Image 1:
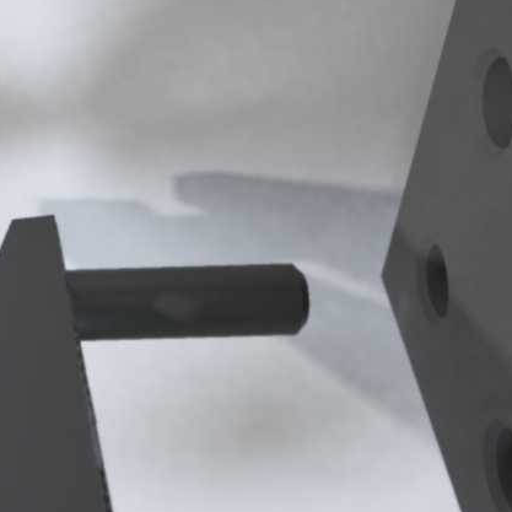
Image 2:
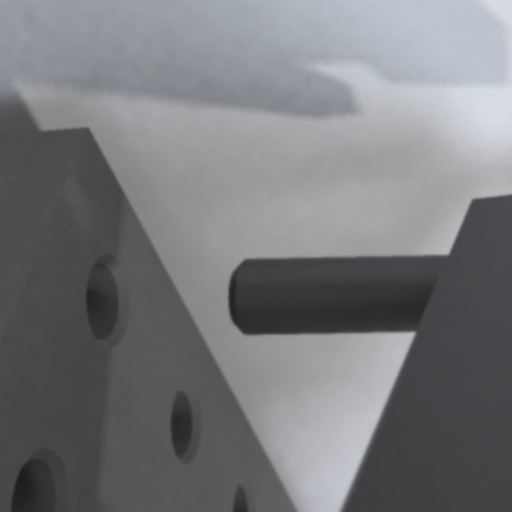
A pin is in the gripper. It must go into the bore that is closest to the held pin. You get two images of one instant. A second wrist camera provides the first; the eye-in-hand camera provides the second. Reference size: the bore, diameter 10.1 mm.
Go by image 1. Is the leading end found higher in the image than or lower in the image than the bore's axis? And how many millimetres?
1.2 mm lower
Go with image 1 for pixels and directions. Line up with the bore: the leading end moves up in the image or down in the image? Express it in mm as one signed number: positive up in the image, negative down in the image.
+1.2
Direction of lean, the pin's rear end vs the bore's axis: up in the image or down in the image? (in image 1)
Up
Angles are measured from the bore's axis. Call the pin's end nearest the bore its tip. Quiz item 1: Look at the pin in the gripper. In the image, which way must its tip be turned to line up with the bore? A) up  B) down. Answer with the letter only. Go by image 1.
A
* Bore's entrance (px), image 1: (431, 281)
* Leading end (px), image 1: (302, 298)
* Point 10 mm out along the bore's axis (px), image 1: (356, 286)
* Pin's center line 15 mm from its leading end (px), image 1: (191, 302)
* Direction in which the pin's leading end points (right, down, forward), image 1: [1.00, -0.03, -0.01]
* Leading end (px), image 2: (236, 297)
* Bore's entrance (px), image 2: (109, 300)
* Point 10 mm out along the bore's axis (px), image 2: (183, 296)
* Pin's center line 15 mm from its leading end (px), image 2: (352, 294)
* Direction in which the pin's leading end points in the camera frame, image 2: [-1.00, 0.02, 0.02]
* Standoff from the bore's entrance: 17.4 mm
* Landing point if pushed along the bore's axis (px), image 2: (105, 305)
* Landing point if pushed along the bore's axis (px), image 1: (433, 290)
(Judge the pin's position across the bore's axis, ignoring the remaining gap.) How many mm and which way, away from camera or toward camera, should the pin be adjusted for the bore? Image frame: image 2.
1.1 mm away from the camera.
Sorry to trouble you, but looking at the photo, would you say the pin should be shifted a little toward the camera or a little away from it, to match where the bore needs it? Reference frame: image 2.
away
